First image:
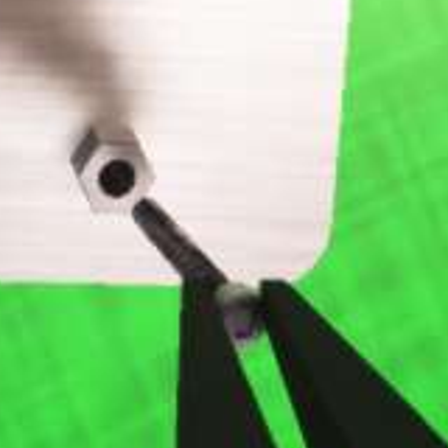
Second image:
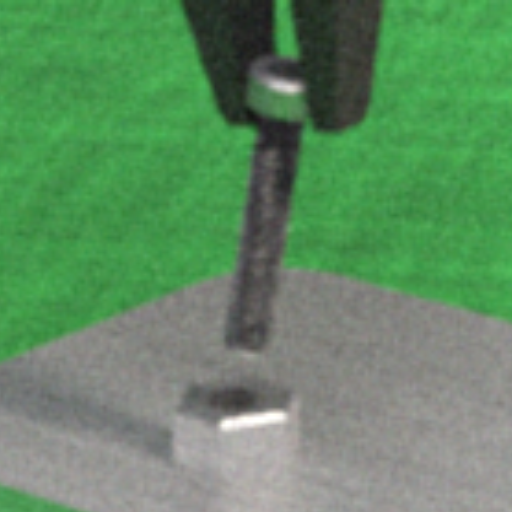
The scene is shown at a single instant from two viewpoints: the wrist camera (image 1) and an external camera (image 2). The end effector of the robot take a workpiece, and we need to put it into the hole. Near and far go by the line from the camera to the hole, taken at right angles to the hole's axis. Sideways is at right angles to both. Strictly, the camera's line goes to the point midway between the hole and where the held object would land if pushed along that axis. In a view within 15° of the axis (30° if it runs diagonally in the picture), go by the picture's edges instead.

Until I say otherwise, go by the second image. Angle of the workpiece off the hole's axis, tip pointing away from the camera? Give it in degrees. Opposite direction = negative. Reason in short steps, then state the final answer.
If it were straight, the workpiece would be seen about 69° from end-on
It's seen about 63° from end-on
Its rear end leans 69 - 63 = 6° closer to the camera, so its tip points farther from the camera
Final answer: 6

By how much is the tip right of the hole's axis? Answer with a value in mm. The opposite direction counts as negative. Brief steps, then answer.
Tip at [245, 347], hole at [235, 398]
Gap along the axis ≈ 6.8 mm
Pushed straight in, it lands at [247, 410]
Its miss has a component of 11.4 px right
Scale that way ≈ 9.72 px/mm
Offset = 11.4 / 9.72 = 1.2 mm
Final answer: 1.2

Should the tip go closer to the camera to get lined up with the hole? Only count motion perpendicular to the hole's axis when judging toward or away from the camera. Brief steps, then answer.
The second image: tip at [245, 347], hole at [235, 398]
The first image: tip at [145, 211], hole at [117, 178]
Let g be the gap along the axis, d the offset away from the second image's camera, and s the offset to the right in the second image
s ≈ 1.2 mm
In the second image it looks 5.1 mm out along the axis: 0.93 g + 0.36 d = 5.1
In the first image it looks 6.0 mm out along the axis: 0.49 g - 0.85 d - 0.2 s = 6.0
Solving: g = 6.8 mm, d = -3.4 mm
Final answer: no

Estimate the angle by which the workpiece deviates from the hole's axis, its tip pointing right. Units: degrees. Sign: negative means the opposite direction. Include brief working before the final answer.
Tip at [245, 347]
30 mm back along its center line: [289, 70]
If it were straight, that would be at [238, 54]
The difference has a component of 50.5 px right
At about 10.28 px/mm, that's 50.5 / 10.28 = 4.9 mm
Its rear end leans asin(4.9 / 30) = 9° that way, so its tip points left
Final answer: -9
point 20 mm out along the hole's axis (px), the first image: [147, 246]
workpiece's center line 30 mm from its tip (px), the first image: [244, 324]
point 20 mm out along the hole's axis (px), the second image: [230, 210]
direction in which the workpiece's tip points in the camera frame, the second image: [-0.12, 0.78, 0.62]
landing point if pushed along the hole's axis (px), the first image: [134, 189]
